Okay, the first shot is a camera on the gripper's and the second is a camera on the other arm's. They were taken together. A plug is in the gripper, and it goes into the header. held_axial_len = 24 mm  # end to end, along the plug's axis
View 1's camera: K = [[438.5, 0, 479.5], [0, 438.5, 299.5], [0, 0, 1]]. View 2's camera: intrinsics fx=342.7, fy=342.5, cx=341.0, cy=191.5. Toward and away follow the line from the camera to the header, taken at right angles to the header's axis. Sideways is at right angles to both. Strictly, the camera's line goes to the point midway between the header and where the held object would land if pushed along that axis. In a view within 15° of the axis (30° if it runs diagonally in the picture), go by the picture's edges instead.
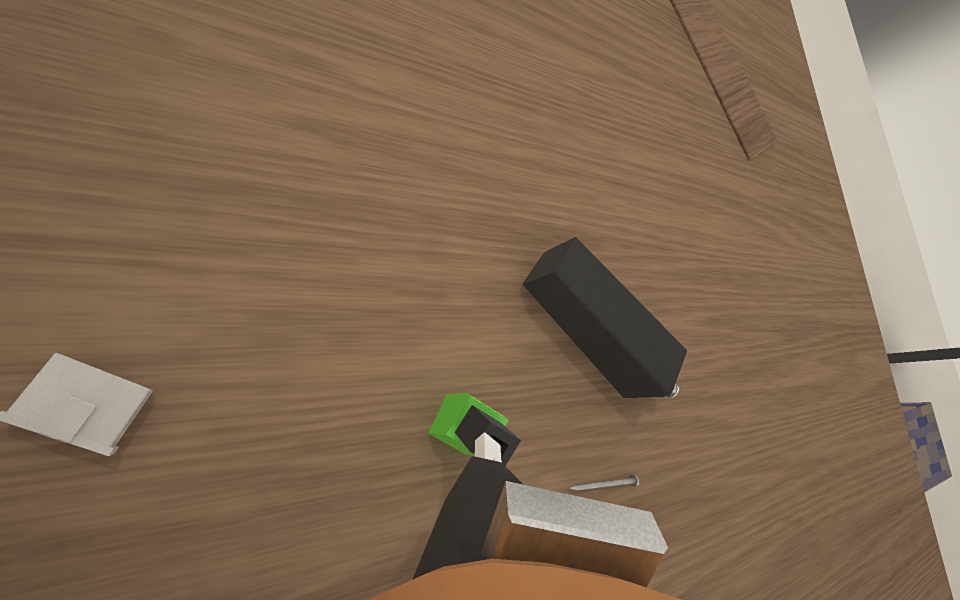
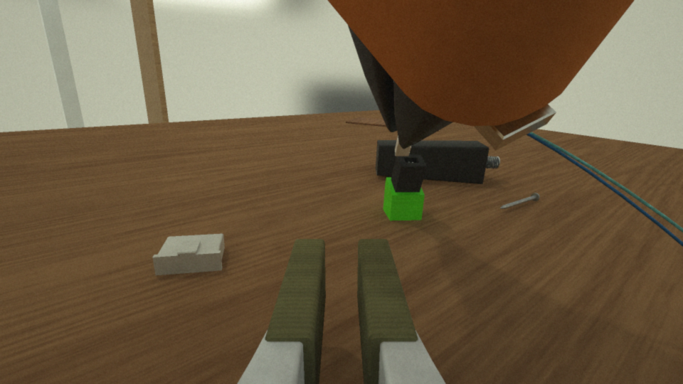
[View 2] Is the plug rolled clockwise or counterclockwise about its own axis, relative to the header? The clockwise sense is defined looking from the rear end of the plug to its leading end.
clockwise
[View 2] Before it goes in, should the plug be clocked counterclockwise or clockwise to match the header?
counterclockwise
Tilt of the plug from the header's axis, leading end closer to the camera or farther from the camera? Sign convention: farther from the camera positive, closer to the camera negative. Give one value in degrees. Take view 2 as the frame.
24
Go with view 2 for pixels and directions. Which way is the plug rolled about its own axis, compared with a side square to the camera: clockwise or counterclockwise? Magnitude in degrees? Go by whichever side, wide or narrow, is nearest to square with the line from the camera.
Can't tell exactly from this view: somewhere between 14 degrees clockwise and 19 degrees counterclockwise. A closer look or another angle would help.
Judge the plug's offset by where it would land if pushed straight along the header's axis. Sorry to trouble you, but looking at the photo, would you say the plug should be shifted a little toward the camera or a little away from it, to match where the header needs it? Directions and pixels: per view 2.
away
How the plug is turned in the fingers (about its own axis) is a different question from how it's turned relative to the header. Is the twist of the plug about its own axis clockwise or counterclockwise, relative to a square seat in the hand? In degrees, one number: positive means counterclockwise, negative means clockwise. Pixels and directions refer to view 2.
-30
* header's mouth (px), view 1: [496, 446]
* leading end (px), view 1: [487, 442]
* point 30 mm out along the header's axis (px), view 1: [540, 492]
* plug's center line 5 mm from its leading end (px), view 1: [487, 453]
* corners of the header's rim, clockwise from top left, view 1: [492, 434], [509, 445], [501, 458], [483, 448]
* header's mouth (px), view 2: [411, 160]
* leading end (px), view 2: [401, 152]
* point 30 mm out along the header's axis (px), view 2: [424, 107]
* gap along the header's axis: 4.4 mm
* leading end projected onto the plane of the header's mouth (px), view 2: [400, 159]
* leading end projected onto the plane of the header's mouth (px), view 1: [482, 437]
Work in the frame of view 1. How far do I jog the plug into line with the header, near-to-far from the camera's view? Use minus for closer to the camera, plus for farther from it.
+6.0 mm
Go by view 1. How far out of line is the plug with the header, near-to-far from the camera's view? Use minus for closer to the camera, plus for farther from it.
-6.0 mm
